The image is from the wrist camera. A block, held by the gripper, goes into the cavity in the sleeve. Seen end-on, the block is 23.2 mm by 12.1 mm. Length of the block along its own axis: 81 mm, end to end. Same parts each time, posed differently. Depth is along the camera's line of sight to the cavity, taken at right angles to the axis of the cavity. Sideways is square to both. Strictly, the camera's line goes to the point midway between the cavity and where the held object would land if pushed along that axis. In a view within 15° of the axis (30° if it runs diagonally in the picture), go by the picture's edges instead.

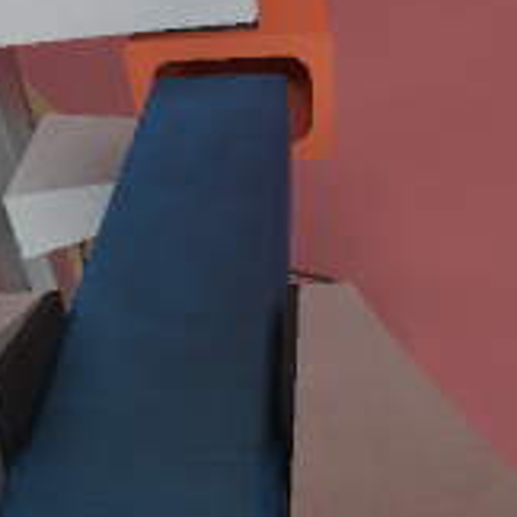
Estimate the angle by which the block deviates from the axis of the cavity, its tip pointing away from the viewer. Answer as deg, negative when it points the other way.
0
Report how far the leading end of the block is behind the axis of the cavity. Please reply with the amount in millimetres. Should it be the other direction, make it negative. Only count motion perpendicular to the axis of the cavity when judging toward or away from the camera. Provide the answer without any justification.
-0.1
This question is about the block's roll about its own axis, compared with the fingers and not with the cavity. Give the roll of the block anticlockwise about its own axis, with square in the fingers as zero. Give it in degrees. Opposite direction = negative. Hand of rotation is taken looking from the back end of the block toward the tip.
0
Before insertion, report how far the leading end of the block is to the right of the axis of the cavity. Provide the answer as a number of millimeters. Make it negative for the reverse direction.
-1.6
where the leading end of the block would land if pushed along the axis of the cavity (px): [224, 101]
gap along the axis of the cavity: 2.9 mm

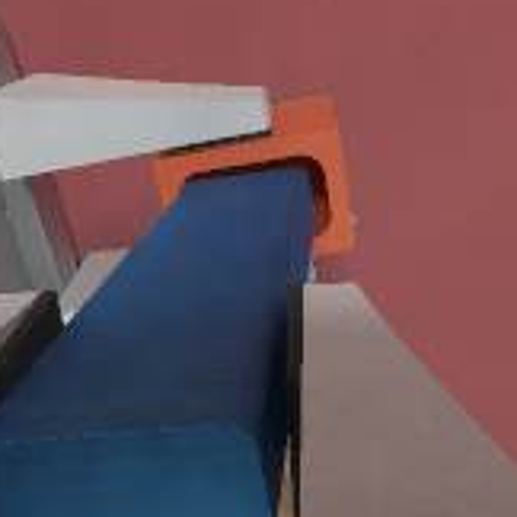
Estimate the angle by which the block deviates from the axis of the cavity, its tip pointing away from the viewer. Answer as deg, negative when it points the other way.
2
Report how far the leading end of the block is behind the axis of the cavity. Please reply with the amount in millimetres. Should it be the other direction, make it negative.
-0.3
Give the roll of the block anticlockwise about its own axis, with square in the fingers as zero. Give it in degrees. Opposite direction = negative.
6
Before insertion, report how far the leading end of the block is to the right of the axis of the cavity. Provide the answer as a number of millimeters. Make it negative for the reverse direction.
-1.0
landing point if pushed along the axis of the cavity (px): [250, 203]
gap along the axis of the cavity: 1.6 mm

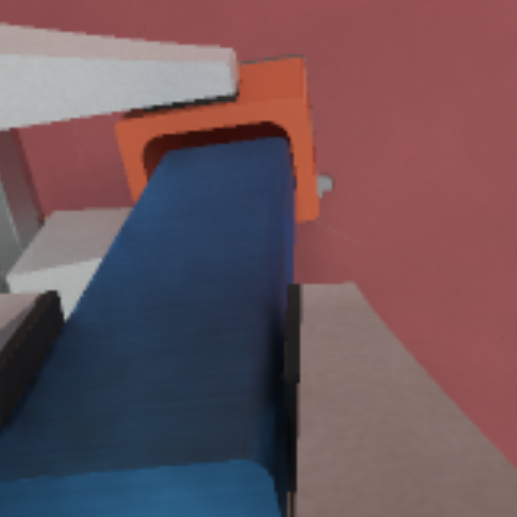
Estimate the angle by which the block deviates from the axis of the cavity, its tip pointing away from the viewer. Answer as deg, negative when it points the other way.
0
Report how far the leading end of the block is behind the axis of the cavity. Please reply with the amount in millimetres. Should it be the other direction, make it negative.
-0.6
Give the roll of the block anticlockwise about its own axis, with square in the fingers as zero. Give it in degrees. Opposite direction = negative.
5
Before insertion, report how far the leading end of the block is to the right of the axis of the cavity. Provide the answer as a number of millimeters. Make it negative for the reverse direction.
1.8
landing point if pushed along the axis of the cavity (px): [230, 171]
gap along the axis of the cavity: 2.3 mm

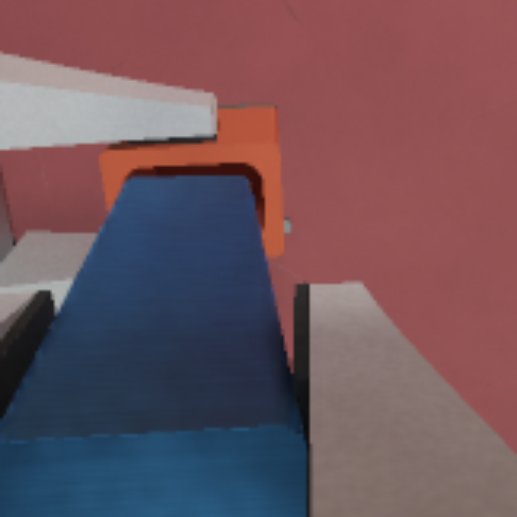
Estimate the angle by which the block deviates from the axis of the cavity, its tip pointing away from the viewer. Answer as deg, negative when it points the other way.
4
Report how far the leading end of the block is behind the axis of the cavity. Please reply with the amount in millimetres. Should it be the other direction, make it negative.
-2.0
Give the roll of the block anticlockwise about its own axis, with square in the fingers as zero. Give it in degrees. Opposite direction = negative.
-2
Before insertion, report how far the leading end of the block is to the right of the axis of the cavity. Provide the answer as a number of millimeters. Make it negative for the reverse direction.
-1.0
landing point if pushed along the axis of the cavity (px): [193, 194]
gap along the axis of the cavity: 8.4 mm

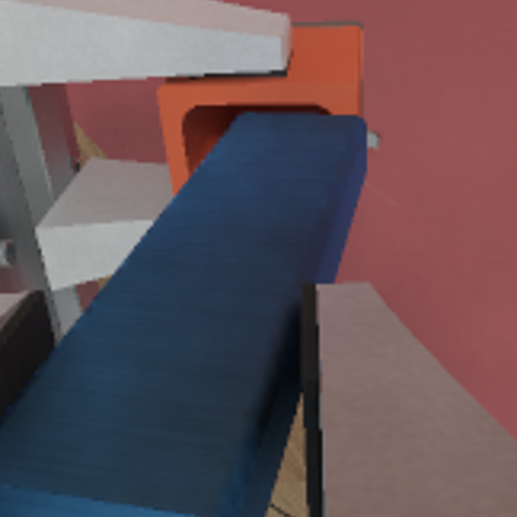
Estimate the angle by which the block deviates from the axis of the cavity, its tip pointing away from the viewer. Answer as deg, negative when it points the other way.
-2
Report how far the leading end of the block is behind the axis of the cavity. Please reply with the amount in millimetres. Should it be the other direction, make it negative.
-3.5
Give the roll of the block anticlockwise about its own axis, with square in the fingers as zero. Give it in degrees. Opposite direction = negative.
0
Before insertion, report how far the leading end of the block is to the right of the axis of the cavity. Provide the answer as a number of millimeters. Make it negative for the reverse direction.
6.8
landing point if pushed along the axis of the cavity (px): [301, 144]
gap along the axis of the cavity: 1.3 mm

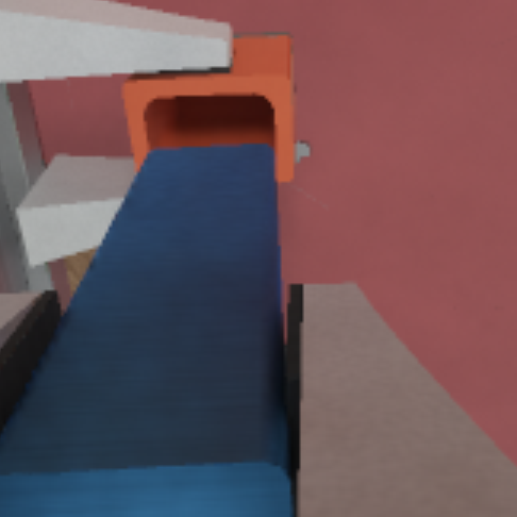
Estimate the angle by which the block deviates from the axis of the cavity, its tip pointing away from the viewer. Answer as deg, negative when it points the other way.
4
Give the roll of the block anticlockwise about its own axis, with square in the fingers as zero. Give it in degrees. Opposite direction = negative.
0
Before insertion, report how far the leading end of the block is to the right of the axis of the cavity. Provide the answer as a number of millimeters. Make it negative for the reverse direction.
2.9
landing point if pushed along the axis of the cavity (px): [225, 134]
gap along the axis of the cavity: 24.1 mm

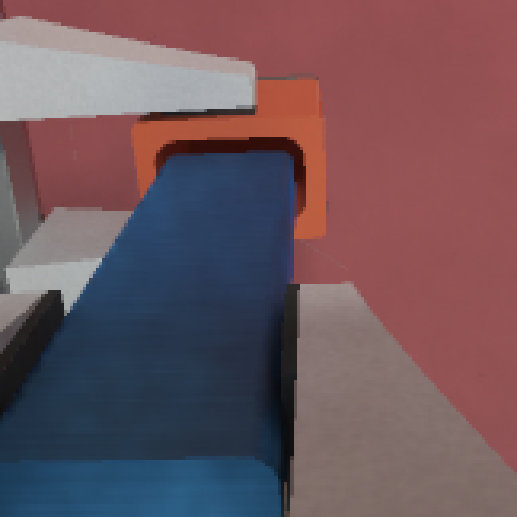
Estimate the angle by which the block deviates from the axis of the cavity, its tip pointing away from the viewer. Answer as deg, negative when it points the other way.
0
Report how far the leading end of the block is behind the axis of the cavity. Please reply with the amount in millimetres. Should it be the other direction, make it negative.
0.0
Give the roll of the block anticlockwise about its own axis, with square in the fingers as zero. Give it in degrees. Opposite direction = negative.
0
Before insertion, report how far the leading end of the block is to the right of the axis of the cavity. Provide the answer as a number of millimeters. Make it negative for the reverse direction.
0.0
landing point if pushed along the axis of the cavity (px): [231, 182]
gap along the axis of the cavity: 1.8 mm

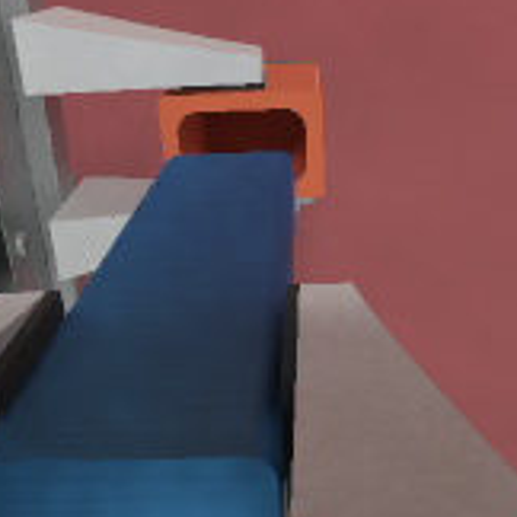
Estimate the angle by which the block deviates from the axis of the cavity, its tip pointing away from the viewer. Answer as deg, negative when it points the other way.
0
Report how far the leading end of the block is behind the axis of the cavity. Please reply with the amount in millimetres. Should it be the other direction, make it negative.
0.2
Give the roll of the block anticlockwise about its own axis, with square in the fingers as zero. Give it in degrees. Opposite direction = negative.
0
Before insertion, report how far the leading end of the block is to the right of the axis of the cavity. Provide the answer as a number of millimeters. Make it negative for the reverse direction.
-0.1
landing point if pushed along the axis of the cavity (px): [242, 149]
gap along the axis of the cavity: 25.0 mm
